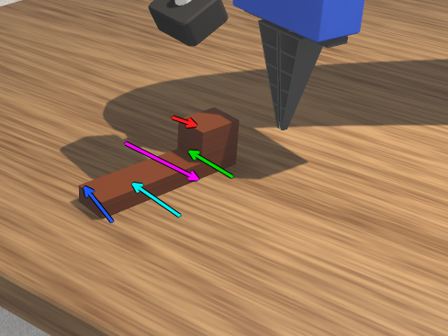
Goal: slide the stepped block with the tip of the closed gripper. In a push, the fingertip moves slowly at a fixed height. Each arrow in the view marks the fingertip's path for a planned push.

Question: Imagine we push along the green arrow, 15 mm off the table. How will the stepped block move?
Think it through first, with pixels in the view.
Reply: The push goes from (231, 176) to (190, 151).
In the view, it goes mostly left.
The center of mass is at (178, 159).
The push's line passes above the center of mass.
Pushing left, above the center of mass, turns it counterclockwise.
Answer: It slides, and turns counterclockwise by about 20° (seen from above).
